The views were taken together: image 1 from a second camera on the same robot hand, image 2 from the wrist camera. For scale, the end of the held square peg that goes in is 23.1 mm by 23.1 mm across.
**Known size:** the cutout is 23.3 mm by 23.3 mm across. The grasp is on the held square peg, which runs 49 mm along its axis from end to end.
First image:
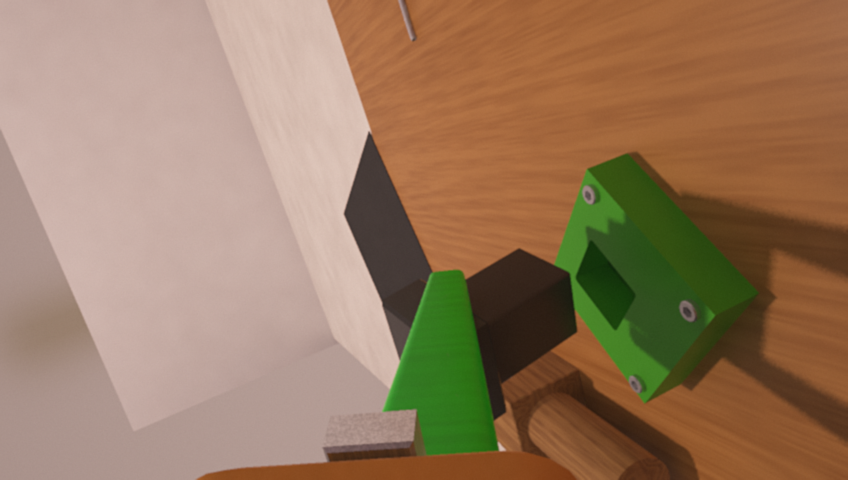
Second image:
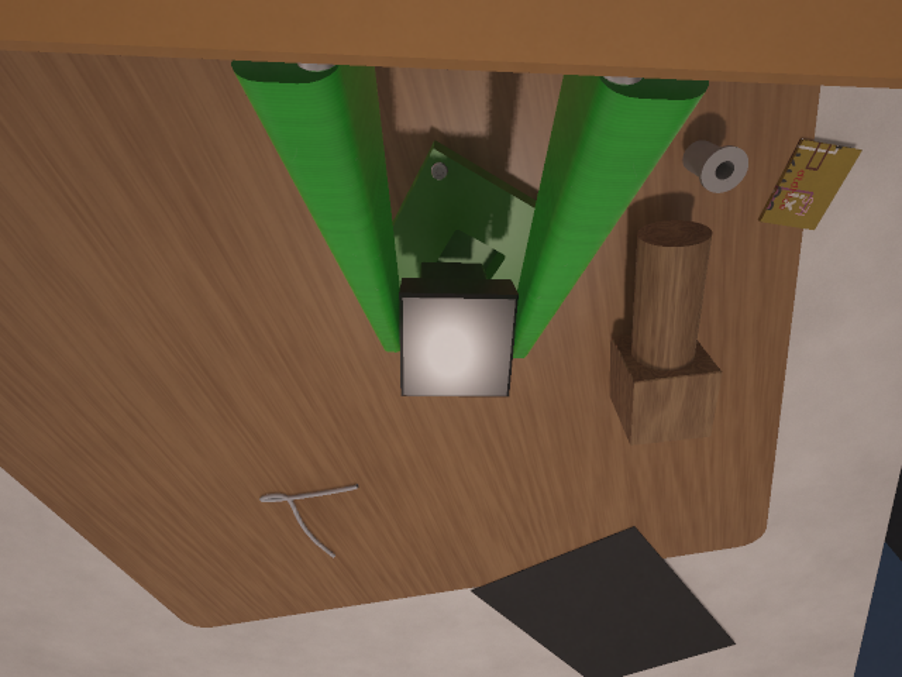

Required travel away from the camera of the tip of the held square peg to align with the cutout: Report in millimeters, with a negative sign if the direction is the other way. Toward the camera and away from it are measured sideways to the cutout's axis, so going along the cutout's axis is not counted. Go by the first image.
2
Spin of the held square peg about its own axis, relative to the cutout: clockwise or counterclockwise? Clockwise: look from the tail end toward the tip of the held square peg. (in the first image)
Counterclockwise
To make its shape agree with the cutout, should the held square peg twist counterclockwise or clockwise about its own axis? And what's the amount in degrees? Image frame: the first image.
Clockwise, 28 degrees
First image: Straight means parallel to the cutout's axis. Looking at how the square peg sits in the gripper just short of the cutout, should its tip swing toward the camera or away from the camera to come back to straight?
Its tip should swing 5° toward the camera.
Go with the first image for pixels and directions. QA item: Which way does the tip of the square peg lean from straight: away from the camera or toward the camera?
The tip leans 5° away from the camera.
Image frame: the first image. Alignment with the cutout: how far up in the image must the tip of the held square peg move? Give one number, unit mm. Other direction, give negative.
-6
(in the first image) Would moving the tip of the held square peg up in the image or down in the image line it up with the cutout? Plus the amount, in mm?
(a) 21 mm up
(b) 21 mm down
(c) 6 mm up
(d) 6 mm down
d
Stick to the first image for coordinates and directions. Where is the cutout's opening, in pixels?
(603, 286)
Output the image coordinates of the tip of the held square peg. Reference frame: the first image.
(548, 288)
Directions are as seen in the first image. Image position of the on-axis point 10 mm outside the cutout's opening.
(577, 297)
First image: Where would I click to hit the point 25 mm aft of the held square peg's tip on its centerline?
(486, 328)
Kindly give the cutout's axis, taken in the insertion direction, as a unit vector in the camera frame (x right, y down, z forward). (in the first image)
[0.89, -0.36, 0.28]
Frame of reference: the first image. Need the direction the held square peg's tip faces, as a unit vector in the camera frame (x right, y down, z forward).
[0.81, -0.44, 0.38]
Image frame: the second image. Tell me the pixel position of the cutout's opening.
(467, 266)
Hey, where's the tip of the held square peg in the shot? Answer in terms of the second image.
(450, 291)
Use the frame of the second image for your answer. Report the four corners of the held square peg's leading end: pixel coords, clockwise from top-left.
(422, 263), (480, 264), (477, 318), (421, 318)
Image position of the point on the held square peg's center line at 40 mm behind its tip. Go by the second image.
(455, 336)
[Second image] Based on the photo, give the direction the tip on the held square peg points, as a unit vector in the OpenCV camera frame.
[-0.04, -0.42, 0.91]
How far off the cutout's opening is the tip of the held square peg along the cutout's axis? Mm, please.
19 mm
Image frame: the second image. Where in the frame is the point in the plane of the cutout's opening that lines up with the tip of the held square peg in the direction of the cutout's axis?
(451, 270)
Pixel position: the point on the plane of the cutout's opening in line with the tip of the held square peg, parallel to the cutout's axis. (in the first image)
(598, 266)
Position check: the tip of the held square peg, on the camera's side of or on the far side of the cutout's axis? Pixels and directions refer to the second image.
Far side
